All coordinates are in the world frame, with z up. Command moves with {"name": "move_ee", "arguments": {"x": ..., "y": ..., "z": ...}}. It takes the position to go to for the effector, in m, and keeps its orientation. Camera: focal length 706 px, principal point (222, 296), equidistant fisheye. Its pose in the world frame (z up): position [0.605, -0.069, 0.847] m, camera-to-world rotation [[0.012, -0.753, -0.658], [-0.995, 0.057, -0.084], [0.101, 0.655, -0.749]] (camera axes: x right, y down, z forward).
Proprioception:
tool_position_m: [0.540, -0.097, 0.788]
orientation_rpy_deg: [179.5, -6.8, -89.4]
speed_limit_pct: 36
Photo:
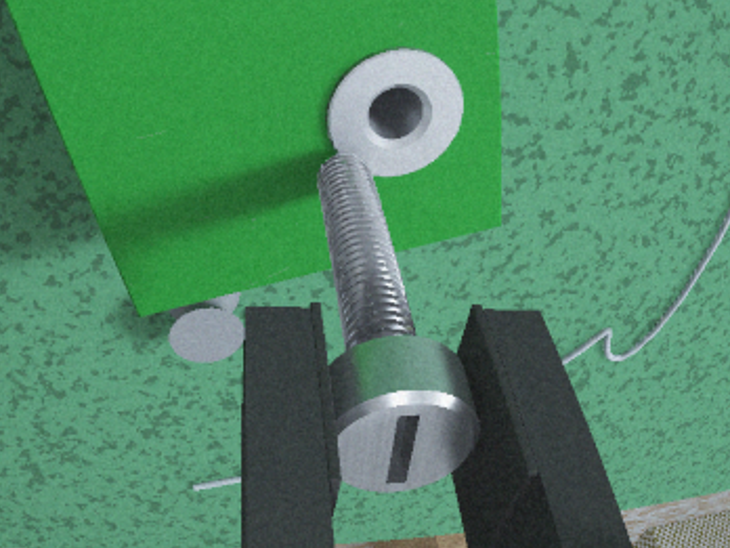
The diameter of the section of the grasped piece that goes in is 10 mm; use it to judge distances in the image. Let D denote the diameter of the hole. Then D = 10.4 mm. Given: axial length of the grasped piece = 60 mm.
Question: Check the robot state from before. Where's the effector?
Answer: [0.540, -0.097, 0.788]

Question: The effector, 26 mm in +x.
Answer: {"name": "move_ee", "arguments": {"x": 0.566, "y": -0.097, "z": 0.788}}
